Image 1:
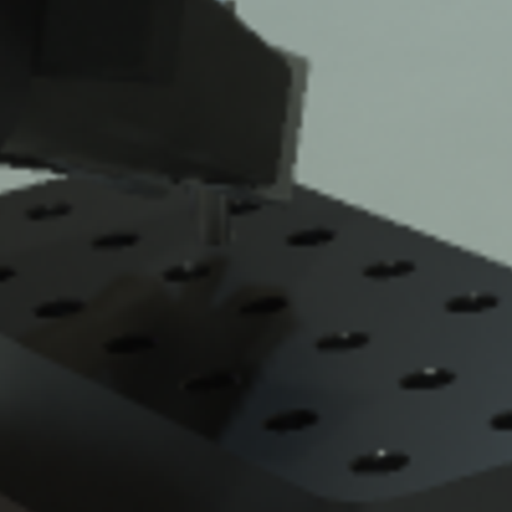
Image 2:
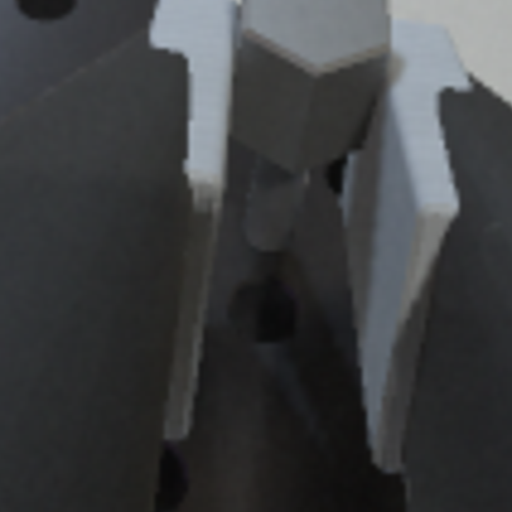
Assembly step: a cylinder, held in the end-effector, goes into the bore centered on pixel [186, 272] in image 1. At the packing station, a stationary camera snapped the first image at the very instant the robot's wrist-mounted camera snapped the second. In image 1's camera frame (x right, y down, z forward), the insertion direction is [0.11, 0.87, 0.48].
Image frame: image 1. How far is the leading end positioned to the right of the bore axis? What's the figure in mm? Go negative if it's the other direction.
4
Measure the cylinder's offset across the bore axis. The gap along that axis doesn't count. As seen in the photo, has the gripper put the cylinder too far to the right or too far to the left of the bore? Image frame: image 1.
It has put it too far to the right.
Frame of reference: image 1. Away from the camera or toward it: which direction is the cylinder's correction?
Toward the camera.
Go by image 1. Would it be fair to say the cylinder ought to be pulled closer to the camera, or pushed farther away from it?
pulled
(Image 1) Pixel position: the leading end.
x=213, y=240
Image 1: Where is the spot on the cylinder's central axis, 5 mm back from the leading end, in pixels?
x=208, y=204
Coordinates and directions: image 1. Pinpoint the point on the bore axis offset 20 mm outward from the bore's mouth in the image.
x=165, y=124
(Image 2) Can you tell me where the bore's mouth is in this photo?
x=264, y=309
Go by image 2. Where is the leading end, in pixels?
x=269, y=231
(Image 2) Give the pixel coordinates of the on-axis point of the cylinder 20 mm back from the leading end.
x=296, y=101
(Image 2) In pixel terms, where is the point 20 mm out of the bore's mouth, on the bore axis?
x=292, y=185
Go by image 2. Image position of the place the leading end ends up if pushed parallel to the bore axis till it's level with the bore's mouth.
x=266, y=242
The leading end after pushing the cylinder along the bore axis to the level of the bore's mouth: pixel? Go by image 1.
x=215, y=255
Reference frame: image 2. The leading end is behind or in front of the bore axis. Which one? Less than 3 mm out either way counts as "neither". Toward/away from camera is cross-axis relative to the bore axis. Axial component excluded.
Behind
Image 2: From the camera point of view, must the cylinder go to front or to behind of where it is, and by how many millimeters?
To front, 7 mm
